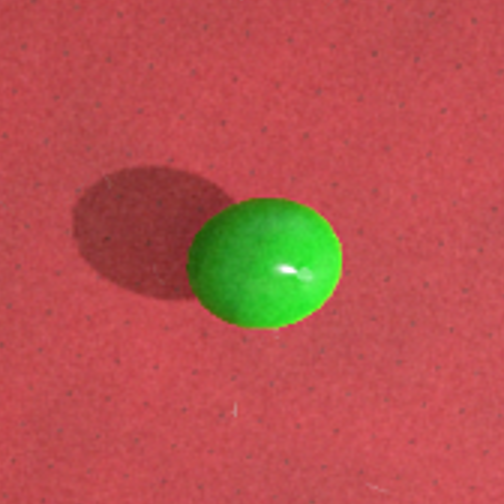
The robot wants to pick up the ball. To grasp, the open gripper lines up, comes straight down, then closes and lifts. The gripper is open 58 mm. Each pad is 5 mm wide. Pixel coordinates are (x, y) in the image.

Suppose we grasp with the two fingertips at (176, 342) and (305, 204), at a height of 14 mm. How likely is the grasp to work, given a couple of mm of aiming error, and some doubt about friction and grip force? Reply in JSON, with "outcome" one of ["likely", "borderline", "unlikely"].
{"outcome": "likely"}
